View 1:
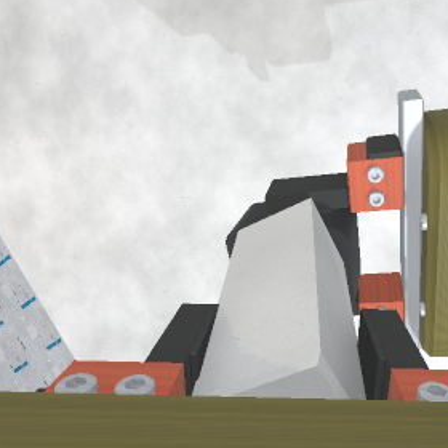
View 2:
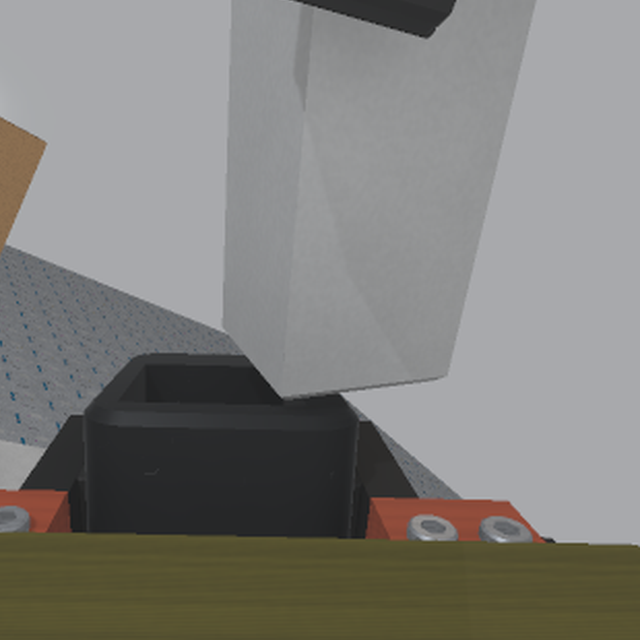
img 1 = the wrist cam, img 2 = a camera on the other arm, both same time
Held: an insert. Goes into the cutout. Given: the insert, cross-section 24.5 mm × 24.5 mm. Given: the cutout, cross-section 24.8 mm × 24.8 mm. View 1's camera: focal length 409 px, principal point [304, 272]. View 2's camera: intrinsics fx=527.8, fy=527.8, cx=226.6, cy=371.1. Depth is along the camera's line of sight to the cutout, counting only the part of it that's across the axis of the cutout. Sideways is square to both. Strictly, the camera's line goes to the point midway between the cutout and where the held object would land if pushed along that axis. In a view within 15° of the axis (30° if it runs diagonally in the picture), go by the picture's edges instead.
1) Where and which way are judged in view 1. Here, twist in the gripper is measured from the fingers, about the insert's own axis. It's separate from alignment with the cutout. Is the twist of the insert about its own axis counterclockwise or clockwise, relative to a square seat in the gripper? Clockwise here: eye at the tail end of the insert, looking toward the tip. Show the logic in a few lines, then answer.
Across its tip, its midline runs from [261, 258] to [324, 231]
Square in the fingers, that would run from [257, 243] to [327, 246]
So it's rolled about 28° counterclockwise
Answer: Counterclockwise
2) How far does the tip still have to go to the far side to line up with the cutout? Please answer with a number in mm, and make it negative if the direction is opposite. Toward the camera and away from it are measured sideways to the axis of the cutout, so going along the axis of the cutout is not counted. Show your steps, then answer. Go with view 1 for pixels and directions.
View 1: tip at [292, 245], cutout at [299, 279]
View 2: tip at [323, 356], cutout at [214, 381]
Let g be the gap along the axis, d the offset away from view 1's camera, and s the offset to the right in view 1
s ≈ -6.7 mm
In view 1 it looks -9.2 mm out along the axis: 0.61 g + 0.79 d + 0.03 s = -9.2
In view 2 it looks 4.1 mm out along the axis: 0.97 g + 0.11 d - 0.2 s = 4.1
Solving: g = 4.5 mm, d = -14.9 mm
Answer: 14.9
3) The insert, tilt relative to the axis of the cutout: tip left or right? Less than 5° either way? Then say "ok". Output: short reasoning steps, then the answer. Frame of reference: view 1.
Tip at [292, 245]
50 mm back along its center line: [288, 358]
If it were straight, that would be at [236, 360]
The difference has a component of 47.0 px right
At about 4.67 px/mm, that's 47.0 / 4.67 = 10.1 mm
Its tail end leans asin(10.1 / 50) = 12° that way, so its tip points left
Answer: Left
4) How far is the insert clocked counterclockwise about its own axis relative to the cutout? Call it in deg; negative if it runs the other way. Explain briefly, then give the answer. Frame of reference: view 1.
Across its tip, its midline runs from [261, 258] to [324, 231]
Matched to the cutout, that would run from [257, 249] to [327, 240]
So it's rolled about 18° counterclockwise
Answer: 18
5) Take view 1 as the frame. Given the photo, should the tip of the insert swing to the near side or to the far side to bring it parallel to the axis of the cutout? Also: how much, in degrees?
Near side, 7°
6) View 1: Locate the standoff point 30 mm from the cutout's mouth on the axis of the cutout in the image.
[275, 339]
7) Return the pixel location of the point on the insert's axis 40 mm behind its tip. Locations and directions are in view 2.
[361, 44]
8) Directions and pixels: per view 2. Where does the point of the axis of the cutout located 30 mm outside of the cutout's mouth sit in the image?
[218, 175]
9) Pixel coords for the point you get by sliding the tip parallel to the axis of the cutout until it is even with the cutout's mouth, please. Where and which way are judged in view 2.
[322, 386]
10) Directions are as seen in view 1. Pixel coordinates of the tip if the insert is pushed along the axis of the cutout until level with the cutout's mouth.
[295, 238]
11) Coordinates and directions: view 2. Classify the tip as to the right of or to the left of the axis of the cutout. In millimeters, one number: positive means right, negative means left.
16.4
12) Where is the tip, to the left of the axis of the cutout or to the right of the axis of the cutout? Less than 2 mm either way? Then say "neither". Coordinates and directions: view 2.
Right
